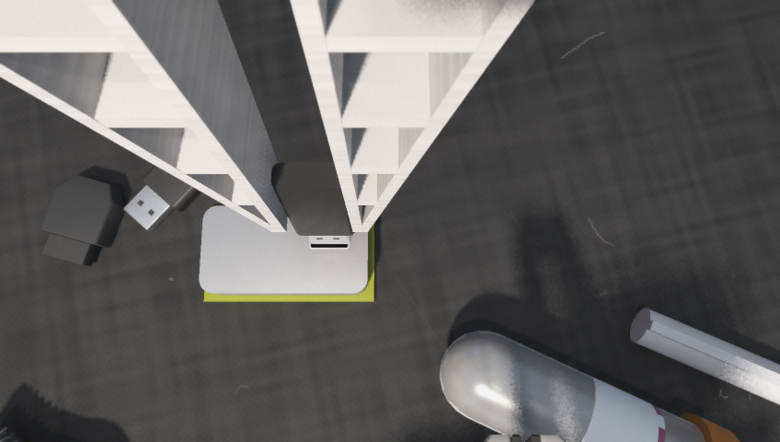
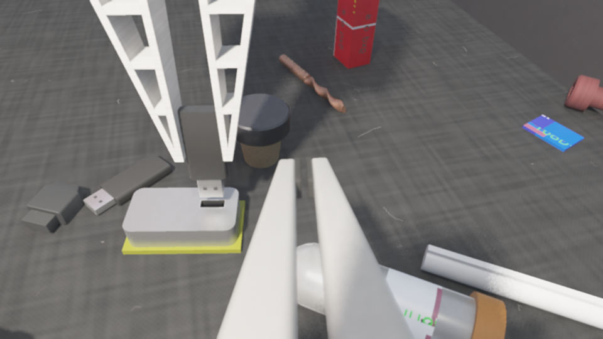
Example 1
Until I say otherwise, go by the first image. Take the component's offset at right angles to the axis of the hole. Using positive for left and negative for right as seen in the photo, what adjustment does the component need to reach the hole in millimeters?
+1 mm

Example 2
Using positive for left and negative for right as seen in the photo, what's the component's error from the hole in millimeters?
-1 mm

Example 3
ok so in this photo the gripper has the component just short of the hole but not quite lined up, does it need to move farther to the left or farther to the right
farther to the left

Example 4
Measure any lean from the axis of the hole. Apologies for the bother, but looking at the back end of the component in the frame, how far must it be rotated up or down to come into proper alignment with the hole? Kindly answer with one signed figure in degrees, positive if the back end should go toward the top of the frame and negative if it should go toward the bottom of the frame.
-9°

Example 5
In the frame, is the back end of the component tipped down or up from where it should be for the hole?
up

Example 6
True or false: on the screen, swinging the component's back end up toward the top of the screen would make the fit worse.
True
